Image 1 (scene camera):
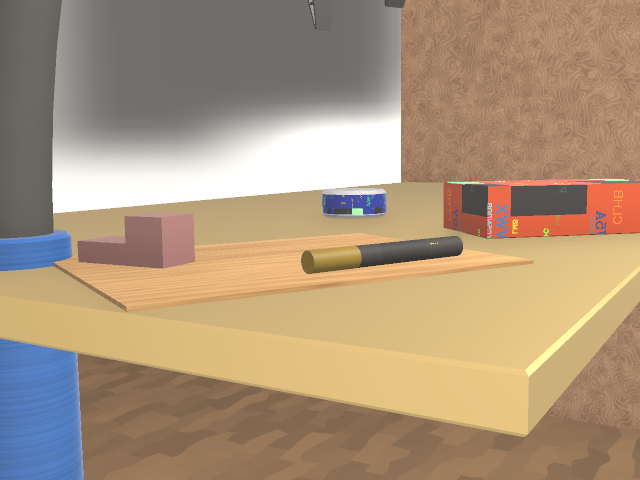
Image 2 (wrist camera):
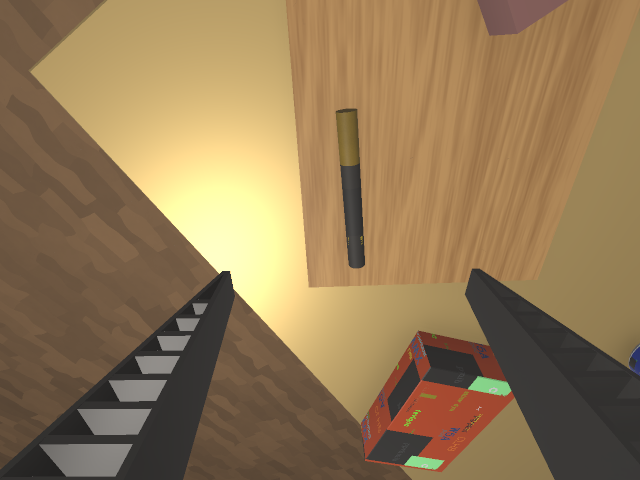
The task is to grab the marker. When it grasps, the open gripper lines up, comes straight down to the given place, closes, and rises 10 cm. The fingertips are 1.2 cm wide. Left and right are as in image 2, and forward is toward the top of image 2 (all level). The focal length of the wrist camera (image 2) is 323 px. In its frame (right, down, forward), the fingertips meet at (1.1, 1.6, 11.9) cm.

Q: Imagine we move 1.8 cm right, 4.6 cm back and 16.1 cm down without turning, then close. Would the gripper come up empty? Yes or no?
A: No

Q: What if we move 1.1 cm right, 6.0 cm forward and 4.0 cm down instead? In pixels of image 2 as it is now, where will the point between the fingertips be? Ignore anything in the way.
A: (378, 93)

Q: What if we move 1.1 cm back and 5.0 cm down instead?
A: (341, 238)

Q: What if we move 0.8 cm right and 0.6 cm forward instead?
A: (374, 269)

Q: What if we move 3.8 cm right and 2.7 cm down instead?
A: (431, 244)

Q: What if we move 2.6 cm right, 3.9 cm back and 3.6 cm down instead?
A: (389, 298)

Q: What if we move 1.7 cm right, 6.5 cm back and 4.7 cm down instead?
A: (367, 319)

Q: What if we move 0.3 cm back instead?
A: (349, 288)

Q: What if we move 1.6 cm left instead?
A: (307, 282)
